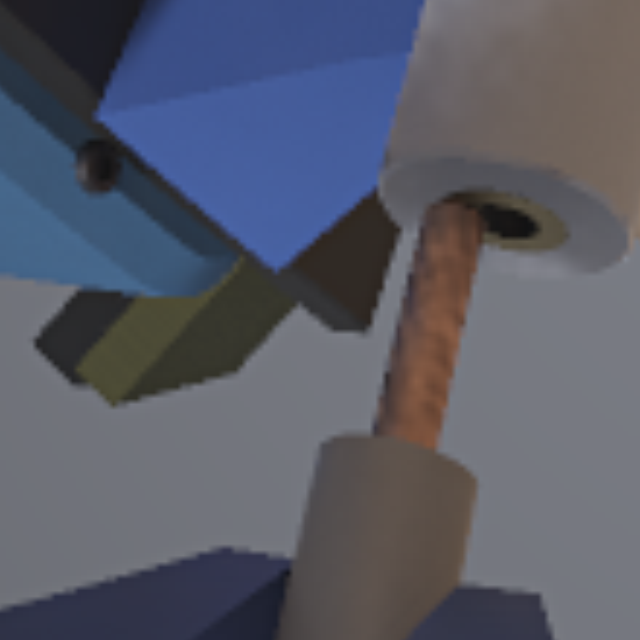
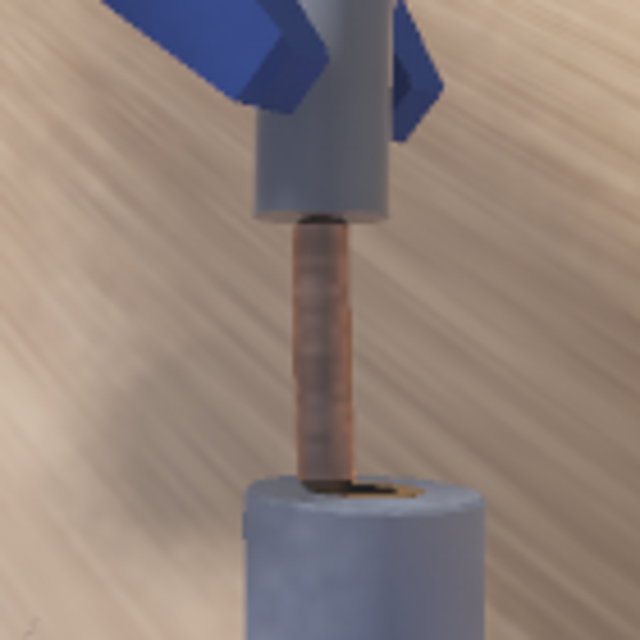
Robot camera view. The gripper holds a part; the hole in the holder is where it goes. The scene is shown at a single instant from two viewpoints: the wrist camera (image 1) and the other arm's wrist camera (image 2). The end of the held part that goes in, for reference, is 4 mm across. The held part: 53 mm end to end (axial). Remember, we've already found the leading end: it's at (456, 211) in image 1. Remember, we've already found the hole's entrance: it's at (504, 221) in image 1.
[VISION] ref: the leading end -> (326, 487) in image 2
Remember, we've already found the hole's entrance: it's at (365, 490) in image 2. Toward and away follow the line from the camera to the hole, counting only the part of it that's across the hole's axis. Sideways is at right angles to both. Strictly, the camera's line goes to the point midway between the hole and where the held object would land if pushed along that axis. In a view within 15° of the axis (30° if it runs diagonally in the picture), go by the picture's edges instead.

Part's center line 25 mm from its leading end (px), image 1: (375, 581)
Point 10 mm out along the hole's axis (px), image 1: (474, 366)
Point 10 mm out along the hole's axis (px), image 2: (369, 343)
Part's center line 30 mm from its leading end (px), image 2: (325, 43)
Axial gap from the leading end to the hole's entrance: 0.3 mm
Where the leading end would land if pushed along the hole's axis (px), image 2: (326, 491)
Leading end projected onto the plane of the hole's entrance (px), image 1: (457, 207)
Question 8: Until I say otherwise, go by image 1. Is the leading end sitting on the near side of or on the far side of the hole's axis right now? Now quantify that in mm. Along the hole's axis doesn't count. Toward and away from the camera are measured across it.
Near side, 0.3 mm
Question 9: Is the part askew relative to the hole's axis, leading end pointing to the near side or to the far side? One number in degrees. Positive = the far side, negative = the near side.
5.1
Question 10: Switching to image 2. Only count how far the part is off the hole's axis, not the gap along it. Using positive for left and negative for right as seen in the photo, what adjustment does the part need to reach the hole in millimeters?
-2.6 mm
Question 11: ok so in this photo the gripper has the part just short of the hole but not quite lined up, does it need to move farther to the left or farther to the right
farther to the right
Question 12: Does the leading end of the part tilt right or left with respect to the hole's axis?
Right
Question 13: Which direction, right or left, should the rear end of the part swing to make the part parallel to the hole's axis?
Right
